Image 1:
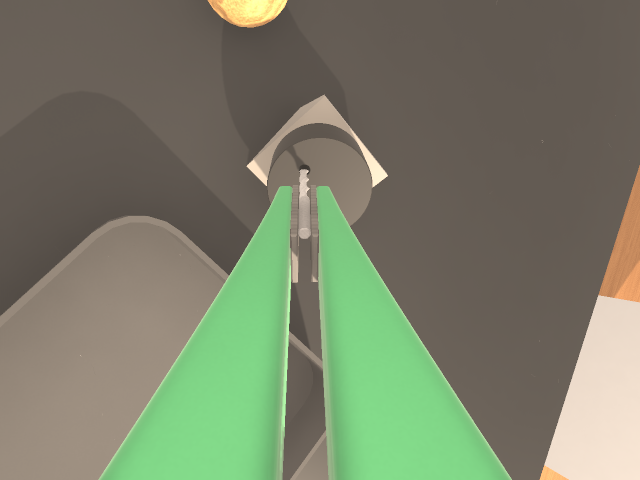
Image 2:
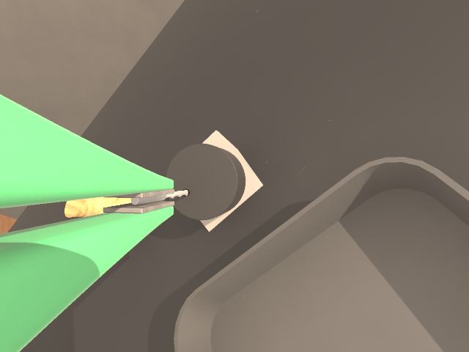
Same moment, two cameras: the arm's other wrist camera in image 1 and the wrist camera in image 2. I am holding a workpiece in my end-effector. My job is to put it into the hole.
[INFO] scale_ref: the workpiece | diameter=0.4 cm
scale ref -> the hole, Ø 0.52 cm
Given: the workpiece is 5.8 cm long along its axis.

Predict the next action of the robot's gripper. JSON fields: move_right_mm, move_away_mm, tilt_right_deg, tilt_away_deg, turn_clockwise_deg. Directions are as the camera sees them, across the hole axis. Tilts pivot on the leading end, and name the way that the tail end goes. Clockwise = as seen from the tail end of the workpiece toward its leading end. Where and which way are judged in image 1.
{"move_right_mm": 0.1, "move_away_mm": -0.5, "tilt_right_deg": 0, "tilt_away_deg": 0, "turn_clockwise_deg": 0}
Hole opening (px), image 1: (304, 170)
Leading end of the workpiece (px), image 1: (304, 171)
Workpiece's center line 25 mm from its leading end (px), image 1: (304, 193)
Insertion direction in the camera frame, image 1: [-0.03, -0.50, 0.87]
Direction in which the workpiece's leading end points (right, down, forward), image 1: [-0.03, -0.50, 0.87]
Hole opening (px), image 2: (186, 192)
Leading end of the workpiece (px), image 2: (186, 192)
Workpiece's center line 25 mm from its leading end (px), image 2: (168, 195)
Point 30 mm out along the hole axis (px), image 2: (163, 195)
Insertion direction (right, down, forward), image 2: [0.24, 0.00, 0.97]
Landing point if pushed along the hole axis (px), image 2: (186, 192)
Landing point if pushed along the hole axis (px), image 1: (304, 171)
